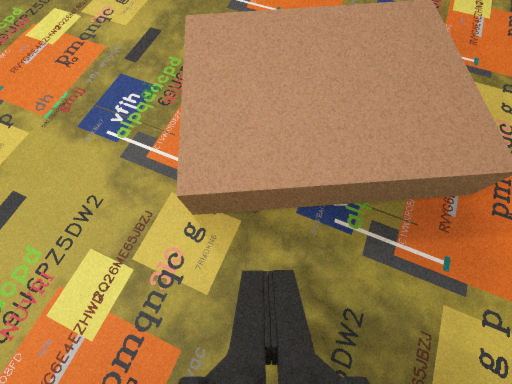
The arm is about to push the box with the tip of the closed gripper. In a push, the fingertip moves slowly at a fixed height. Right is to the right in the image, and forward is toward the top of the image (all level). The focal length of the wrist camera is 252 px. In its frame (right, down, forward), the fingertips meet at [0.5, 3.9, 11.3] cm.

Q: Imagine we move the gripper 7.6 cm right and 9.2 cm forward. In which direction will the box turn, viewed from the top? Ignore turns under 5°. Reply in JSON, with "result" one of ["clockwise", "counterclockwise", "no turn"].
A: {"result": "counterclockwise"}
